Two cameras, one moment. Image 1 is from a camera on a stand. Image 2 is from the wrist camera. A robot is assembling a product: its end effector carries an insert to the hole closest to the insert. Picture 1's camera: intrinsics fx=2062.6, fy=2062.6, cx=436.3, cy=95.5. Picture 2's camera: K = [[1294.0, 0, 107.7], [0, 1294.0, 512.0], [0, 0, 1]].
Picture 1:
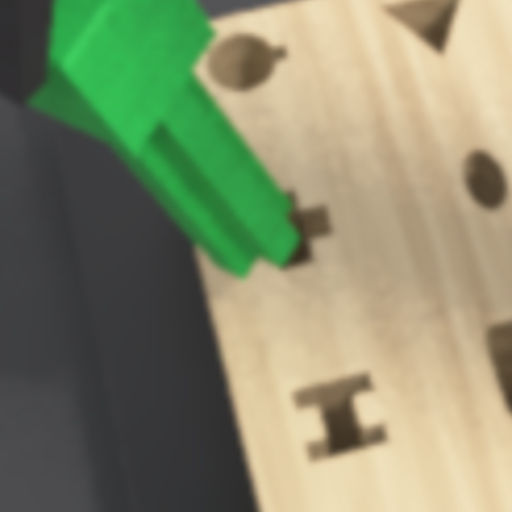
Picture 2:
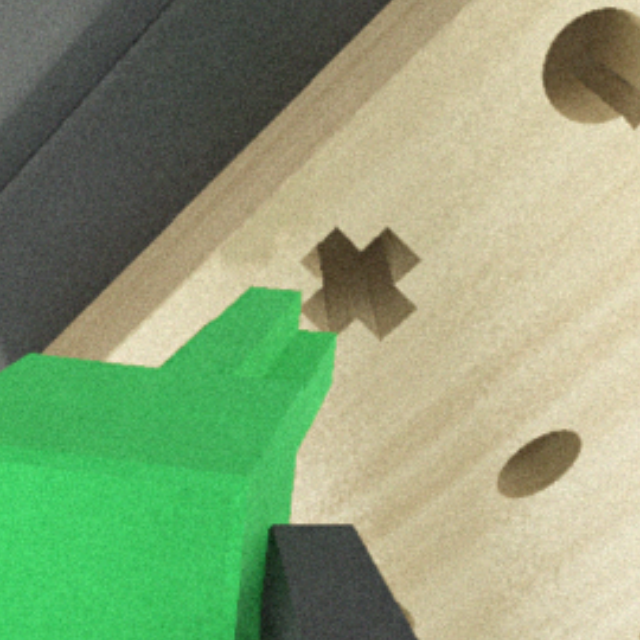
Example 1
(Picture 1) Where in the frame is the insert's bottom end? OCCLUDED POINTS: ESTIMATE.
(255, 237)
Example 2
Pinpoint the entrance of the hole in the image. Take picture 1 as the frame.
(287, 229)
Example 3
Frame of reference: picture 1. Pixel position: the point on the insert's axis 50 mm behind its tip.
(170, 130)
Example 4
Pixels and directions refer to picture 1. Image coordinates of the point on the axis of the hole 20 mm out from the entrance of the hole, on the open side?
(280, 184)
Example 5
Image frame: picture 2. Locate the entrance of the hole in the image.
(358, 285)
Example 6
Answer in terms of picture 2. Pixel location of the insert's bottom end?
(271, 351)
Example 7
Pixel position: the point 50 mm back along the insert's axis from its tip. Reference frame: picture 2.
(206, 435)
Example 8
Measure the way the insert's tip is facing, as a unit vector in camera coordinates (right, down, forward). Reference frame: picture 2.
[0.27, -0.31, 0.91]
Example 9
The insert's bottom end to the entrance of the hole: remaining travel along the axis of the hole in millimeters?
21.8 mm
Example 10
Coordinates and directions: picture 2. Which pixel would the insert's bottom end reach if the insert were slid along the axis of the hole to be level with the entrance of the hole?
(269, 303)
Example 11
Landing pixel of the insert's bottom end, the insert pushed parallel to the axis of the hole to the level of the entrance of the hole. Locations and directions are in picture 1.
(265, 285)
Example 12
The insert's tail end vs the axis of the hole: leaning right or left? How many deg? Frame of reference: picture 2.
left, 8°
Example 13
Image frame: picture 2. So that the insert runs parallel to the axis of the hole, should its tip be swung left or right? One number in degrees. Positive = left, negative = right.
8
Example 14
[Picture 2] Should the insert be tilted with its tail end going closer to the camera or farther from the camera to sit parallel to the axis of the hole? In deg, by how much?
farther, 11°
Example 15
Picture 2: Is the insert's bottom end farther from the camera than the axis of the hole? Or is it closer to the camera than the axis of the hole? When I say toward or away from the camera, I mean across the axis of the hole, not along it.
farther
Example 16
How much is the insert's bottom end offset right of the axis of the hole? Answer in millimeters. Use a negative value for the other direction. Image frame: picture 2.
-15.1
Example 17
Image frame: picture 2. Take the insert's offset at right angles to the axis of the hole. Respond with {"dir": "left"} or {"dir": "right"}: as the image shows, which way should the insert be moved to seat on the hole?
{"dir": "right"}
